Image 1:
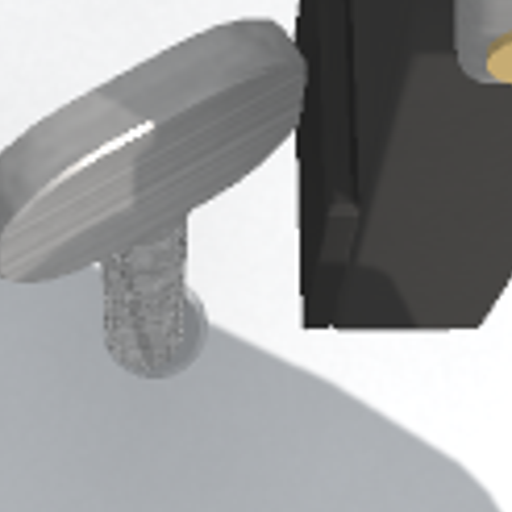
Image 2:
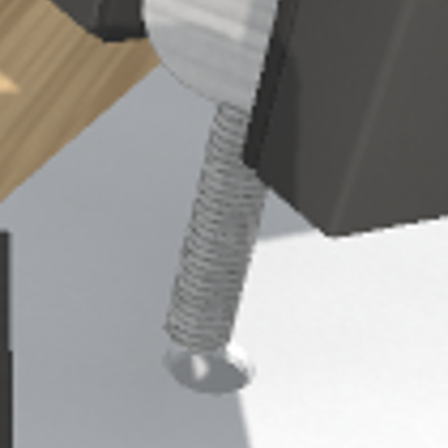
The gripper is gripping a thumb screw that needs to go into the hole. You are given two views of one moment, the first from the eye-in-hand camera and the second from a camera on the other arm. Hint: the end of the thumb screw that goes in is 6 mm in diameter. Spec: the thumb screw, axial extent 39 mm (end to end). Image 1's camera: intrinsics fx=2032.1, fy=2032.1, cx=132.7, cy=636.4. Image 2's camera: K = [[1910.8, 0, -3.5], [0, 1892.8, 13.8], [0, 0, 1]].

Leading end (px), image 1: [144, 332]
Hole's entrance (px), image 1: [154, 326]
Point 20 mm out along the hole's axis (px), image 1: [151, 257]
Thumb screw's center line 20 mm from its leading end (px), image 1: [142, 228]
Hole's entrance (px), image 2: [209, 364]
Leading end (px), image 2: [197, 334]
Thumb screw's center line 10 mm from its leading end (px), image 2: [220, 239]
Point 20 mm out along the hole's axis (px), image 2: [233, 177]
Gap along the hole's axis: 3 mm
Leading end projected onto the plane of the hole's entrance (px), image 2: [193, 363]
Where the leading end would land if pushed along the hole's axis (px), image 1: [145, 342]

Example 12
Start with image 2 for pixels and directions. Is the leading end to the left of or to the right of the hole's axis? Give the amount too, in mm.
1 mm left

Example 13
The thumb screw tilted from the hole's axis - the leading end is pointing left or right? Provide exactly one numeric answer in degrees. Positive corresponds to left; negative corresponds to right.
+6

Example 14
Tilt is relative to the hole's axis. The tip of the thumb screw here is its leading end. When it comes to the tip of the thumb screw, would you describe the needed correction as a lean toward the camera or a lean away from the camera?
Away
